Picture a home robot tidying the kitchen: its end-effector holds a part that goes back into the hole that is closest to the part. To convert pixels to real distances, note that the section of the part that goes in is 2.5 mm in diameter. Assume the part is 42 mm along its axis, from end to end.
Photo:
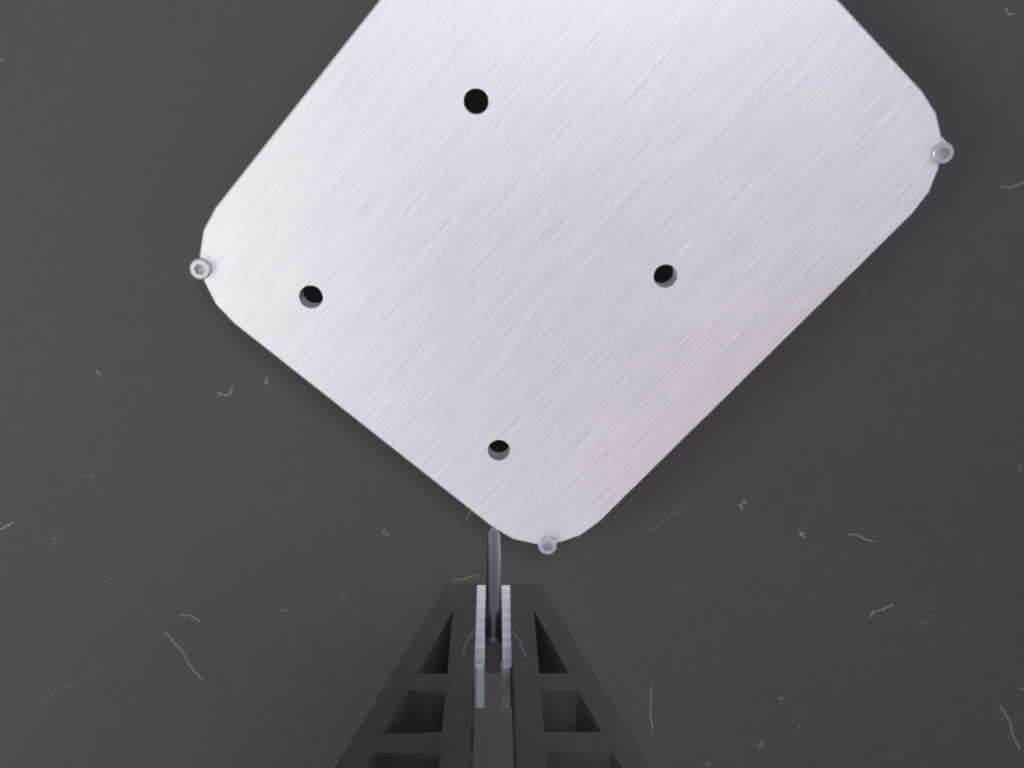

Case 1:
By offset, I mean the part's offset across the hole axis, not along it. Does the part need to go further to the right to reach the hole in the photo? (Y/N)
Y

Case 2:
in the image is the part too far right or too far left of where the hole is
too far left
